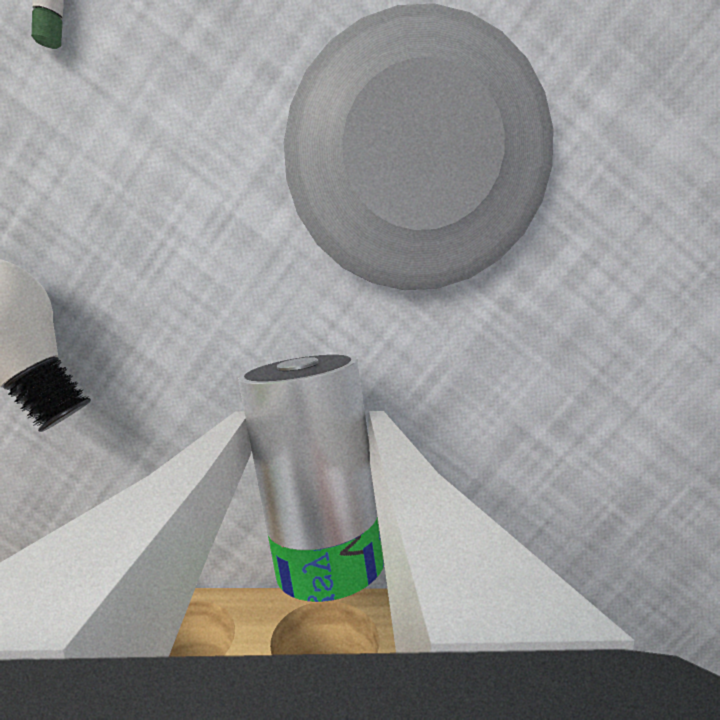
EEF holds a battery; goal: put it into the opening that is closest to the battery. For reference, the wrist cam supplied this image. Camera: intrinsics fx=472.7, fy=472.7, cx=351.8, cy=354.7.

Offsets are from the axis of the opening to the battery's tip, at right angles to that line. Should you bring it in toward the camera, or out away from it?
Out away from it

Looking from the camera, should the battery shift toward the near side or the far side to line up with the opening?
Far side

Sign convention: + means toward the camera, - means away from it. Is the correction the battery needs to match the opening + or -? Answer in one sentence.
The correction is -.

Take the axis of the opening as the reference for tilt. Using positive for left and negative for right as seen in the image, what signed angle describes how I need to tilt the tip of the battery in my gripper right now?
8°

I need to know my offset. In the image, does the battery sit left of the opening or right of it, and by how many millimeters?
Right of it, 1.8 mm

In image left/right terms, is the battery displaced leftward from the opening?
No

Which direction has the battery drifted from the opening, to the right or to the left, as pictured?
It has drifted to the right.
